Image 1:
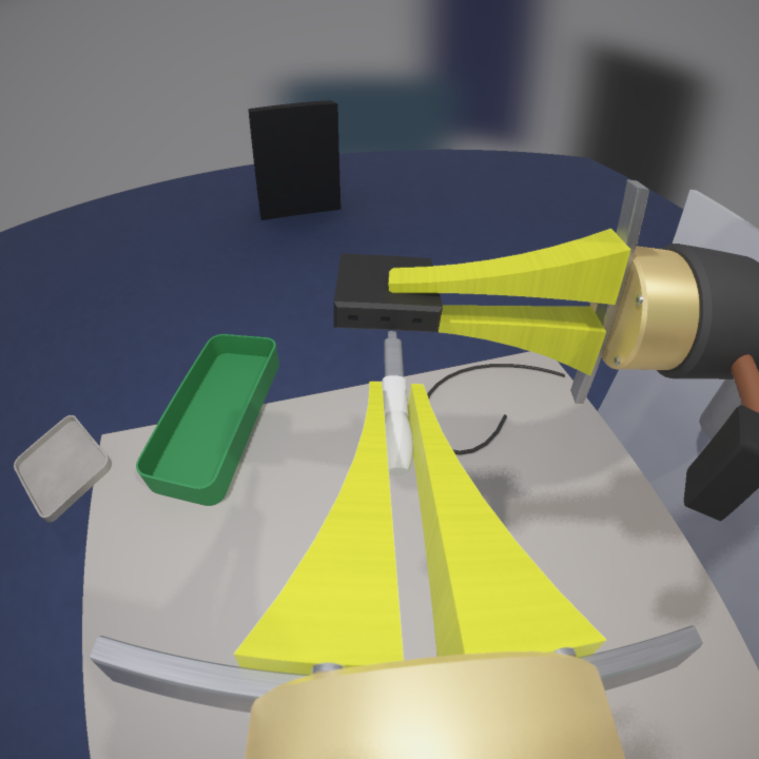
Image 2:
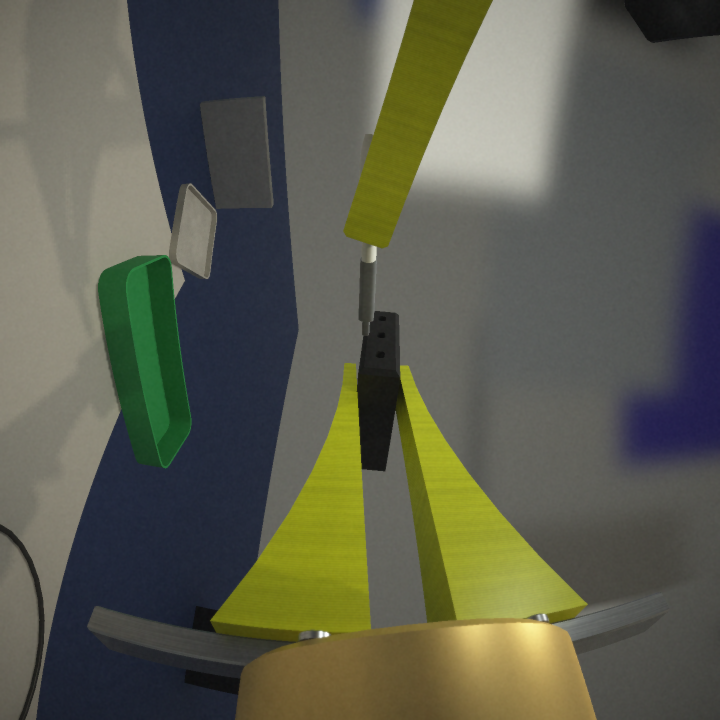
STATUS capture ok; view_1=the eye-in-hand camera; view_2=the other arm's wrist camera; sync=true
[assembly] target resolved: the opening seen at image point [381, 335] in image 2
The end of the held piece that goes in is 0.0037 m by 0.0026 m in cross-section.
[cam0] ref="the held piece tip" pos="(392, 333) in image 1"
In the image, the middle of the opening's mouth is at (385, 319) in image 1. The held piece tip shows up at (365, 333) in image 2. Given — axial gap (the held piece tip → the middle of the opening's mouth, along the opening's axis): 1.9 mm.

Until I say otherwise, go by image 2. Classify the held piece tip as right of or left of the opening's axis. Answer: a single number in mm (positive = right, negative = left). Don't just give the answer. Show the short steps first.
Tip at (365, 333), opening at (381, 335)
Gap along the axis ≈ 1.9 mm
Pushed straight in, it lands at (365, 338)
Its miss has a component of 15.7 px left
Scale that way ≈ 2.76 px/mm
Offset = 15.7 / 2.76 = 5.7 mm
=> -5.7

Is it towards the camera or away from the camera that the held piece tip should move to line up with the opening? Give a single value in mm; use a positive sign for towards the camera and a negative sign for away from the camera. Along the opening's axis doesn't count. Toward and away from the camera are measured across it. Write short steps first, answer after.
Image 2: tip at (365, 333), opening at (381, 335)
Image 1: tip at (392, 333), opening at (385, 319)
Let g be the gap along the axis, d the offset away from image 2's camera, and s the offset to the right in image 2
s ≈ -5.7 mm
In image 2 it looks 0.0 mm out along the axis: 0.88 g + 0.48 d + 0.01 s = 0.0
In image 1 it looks 2.8 mm across the axis (right is positive): -1.0 d + 0.1 s = 2.8
Solving: g = 1.9 mm, d = -3.4 mm
=> -3.4

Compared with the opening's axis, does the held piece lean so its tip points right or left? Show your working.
Tip at (365, 333)
50 mm back along its center line: (371, 192)
If it were straight, that would be at (376, 192)
The difference has a component of 5.2 px left
At about 3.25 px/mm, that's 5.2 / 3.25 = 1.6 mm
Its rear end leans asin(1.6 / 50) = 2° that way, so its tip points right
=> Right
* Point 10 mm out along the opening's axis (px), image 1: (385, 333)
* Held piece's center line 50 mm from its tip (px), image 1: (396, 426)
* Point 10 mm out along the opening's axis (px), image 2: (383, 310)
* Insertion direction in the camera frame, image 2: [-0.05, 0.85, 0.53]
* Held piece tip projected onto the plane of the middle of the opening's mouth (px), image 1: (392, 330)

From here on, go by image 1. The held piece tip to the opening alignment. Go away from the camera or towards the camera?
Towards

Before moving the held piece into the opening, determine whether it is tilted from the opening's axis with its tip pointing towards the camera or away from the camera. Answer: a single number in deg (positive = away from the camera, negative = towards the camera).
-2

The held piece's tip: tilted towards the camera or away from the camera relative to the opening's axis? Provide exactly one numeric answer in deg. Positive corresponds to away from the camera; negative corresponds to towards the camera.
-2
